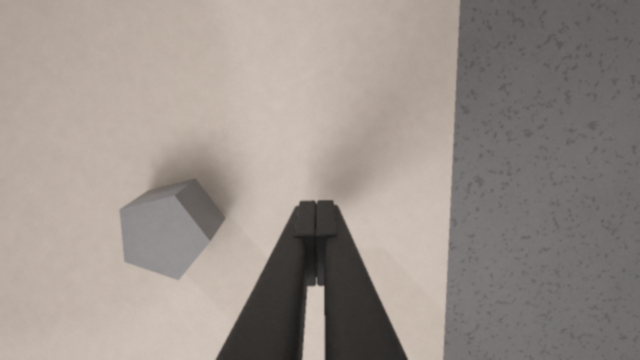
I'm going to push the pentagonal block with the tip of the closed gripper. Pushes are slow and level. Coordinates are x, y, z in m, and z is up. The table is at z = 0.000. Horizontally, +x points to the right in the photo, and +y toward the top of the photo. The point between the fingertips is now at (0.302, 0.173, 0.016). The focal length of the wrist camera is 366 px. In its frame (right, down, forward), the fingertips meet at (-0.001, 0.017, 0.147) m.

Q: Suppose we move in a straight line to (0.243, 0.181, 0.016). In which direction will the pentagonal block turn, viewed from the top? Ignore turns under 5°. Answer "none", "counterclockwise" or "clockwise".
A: counterclockwise

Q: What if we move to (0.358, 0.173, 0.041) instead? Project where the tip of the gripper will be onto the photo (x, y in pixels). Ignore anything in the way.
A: (483, 250)

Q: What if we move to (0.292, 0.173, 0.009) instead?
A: (293, 215)

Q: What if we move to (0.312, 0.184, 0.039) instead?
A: (345, 217)
